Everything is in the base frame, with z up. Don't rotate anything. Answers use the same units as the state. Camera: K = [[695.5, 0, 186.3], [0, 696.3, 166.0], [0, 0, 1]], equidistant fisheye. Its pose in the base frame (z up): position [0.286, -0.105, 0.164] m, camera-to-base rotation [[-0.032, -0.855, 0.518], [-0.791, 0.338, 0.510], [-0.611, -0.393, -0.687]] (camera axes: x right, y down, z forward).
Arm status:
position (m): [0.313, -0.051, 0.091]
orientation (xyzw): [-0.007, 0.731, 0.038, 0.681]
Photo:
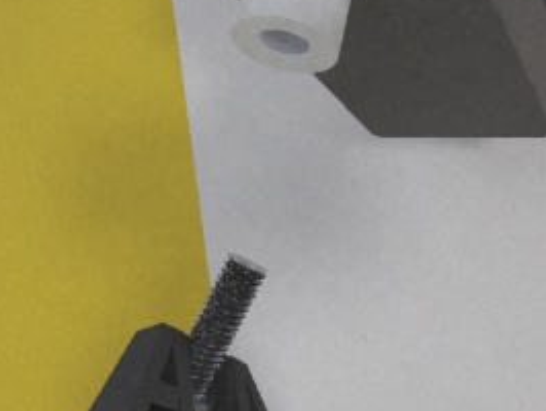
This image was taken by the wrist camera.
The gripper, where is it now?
[0.313, -0.051, 0.091]
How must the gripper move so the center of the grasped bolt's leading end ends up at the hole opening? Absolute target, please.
[0.343, -0.061, 0.092]
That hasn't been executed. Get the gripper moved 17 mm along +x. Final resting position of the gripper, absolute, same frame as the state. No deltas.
[0.330, -0.051, 0.091]
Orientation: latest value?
[-0.007, 0.731, 0.038, 0.681]
